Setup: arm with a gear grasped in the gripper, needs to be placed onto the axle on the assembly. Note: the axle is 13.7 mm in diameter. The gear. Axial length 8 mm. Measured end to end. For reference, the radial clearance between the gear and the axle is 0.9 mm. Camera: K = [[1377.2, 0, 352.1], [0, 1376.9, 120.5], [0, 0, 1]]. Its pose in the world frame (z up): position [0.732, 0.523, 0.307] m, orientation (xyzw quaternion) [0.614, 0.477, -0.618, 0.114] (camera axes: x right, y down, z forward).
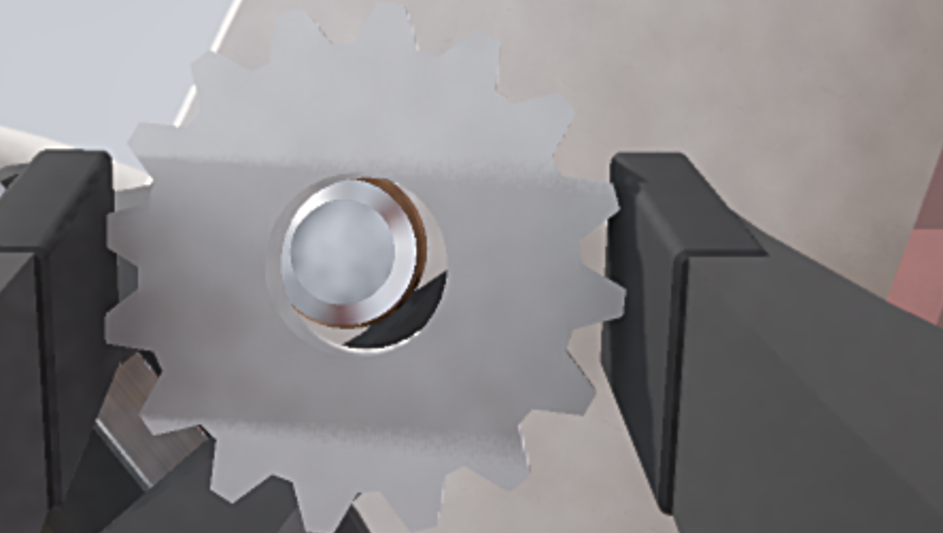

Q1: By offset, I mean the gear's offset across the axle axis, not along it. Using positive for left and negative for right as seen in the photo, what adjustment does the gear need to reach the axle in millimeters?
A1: +2.1 mm
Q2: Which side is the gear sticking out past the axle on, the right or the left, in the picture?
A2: right
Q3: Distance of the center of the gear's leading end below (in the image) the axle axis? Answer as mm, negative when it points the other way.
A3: +1.0
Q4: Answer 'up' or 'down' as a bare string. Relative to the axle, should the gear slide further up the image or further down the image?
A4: up
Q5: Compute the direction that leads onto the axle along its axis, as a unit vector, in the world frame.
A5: [-0.59, -0.77, -0.25]
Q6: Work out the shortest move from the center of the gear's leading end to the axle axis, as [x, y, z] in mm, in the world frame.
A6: [-0.3, -0.5, 2.3]
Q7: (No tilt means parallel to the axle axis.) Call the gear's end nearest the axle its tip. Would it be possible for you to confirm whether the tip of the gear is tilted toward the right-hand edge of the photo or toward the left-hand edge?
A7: It is tilted toward the right-hand edge.
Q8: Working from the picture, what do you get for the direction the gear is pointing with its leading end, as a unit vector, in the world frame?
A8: [-0.61, -0.72, -0.34]
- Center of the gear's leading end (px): (365, 263)
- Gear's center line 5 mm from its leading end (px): (359, 264)
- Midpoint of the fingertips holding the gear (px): (360, 260)
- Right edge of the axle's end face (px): (395, 251)
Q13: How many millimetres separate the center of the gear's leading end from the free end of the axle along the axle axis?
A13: Hard to tell from nearly end-on: probably 0 to 8 mm. A look from the side would settle it.
